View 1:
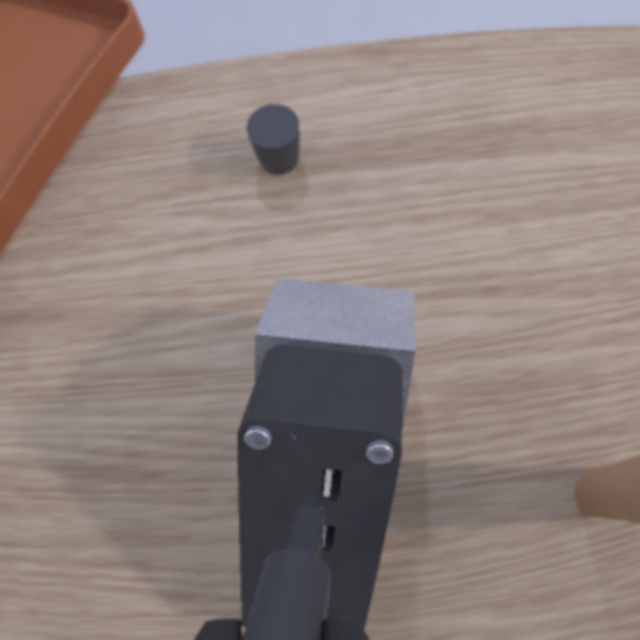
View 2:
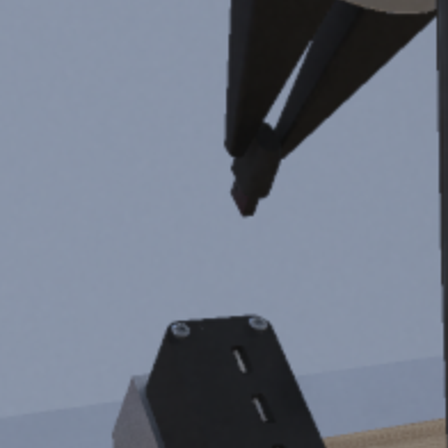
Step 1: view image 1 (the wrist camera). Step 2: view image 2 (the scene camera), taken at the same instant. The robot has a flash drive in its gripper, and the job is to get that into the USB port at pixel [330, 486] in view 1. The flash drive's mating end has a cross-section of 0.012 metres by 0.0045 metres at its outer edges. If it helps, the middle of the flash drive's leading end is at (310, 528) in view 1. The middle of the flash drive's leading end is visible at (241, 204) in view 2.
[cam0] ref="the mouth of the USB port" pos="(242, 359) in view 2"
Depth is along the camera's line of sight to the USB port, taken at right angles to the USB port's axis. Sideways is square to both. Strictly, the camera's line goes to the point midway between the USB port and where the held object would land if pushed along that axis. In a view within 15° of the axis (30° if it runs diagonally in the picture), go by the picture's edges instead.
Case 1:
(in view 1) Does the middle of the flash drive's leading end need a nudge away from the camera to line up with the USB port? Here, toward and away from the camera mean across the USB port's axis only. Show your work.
View 1: tip at (310, 528), USB port at (330, 486)
View 2: tip at (241, 204), USB port at (242, 359)
Let g be the gap along the axis, d the offset away from view 1's camera, and s the offset to the right in view 1
s ≈ -2.6 mm
In view 1 it looks 7.9 mm out along the axis: 0.71 g + 0.71 d + 0.01 s = 7.9
In view 2 it looks 49.9 mm out along the axis: 0.67 g - 0.61 d + 0.42 s = 49.9
Solving: g = 45.2 mm, d = -34.0 mm
=> yes
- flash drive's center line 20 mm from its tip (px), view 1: (288, 624)
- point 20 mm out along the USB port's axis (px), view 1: (321, 544)
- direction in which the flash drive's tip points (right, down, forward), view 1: [0.20, -0.41, 0.89]
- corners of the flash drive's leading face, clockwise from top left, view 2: (229, 192), (241, 191), (253, 216), (241, 217)
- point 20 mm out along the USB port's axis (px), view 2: (257, 324)
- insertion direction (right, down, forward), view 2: [-0.11, 0.68, 0.73]
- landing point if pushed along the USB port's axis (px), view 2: (209, 288)
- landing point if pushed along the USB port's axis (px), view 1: (336, 380)
